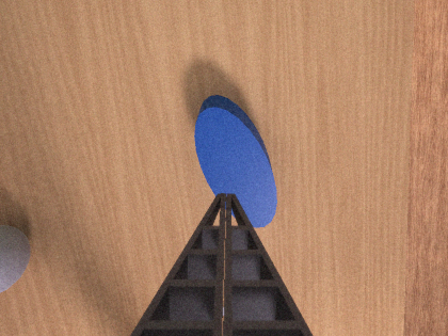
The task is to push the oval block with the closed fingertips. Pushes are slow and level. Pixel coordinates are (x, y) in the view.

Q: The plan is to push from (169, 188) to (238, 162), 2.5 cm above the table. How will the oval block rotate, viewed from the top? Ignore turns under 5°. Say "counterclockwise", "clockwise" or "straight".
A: straight
